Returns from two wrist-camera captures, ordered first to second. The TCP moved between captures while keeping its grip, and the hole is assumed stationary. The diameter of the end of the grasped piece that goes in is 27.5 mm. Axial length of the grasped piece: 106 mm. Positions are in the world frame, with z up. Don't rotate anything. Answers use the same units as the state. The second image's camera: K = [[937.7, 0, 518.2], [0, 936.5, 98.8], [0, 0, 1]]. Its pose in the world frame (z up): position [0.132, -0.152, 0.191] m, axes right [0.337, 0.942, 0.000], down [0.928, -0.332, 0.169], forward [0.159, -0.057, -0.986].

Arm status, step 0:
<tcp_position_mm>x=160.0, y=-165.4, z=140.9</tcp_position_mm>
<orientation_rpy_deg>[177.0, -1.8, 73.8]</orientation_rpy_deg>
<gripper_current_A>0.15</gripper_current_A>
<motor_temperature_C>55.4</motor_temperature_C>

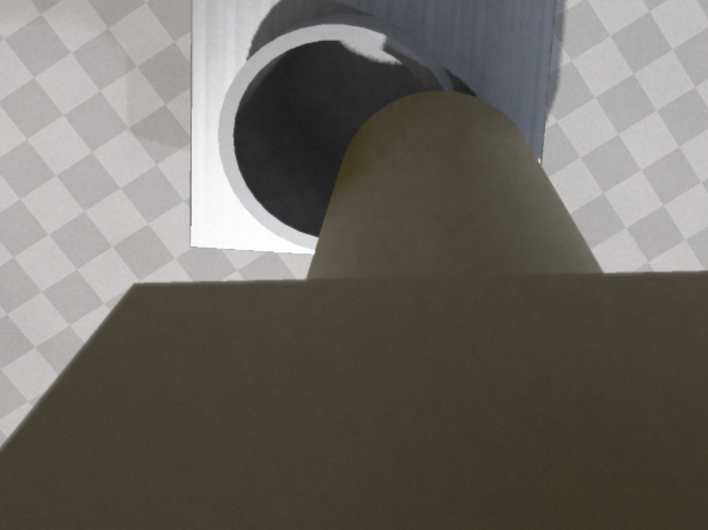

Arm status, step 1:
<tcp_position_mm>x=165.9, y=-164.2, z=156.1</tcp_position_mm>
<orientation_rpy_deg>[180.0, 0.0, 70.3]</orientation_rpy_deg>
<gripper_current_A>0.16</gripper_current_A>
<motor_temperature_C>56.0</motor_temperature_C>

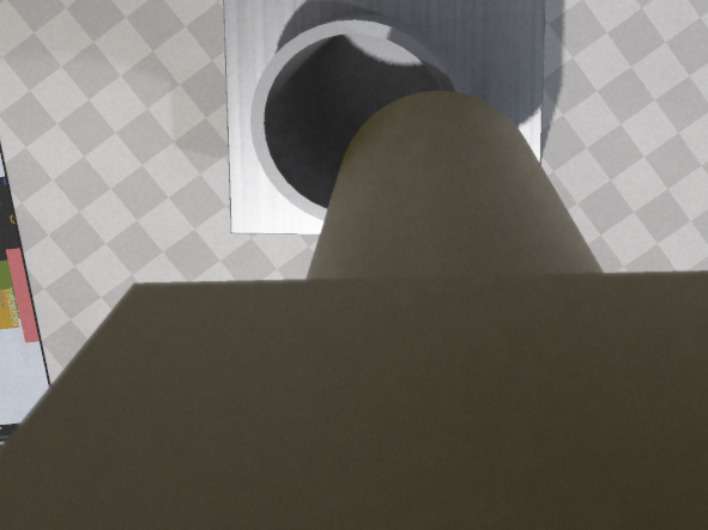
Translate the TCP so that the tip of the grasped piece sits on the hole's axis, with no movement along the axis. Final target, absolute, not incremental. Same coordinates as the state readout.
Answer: x=155.9, y=-175.7, z=156.1
